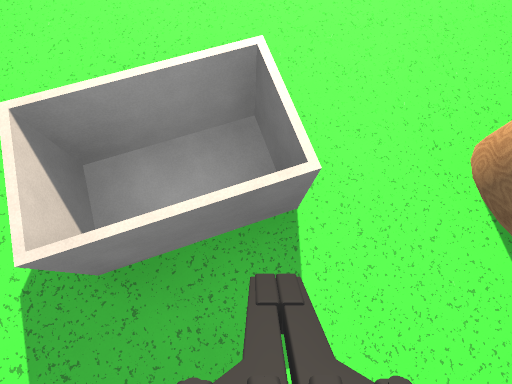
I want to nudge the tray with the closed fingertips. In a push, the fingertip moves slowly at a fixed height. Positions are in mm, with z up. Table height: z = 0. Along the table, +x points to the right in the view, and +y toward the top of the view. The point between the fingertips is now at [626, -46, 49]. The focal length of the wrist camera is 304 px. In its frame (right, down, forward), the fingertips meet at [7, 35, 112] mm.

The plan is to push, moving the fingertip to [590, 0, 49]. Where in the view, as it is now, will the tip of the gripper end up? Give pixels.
[185, 171]

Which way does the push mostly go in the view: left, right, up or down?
up

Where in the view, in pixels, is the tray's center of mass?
[176, 169]

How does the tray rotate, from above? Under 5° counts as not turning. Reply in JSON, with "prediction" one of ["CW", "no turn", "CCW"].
{"prediction": "no turn"}

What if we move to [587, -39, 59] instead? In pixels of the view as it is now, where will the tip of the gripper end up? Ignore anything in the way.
[163, 265]

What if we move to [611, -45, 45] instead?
[235, 286]

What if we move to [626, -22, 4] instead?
[267, 241]
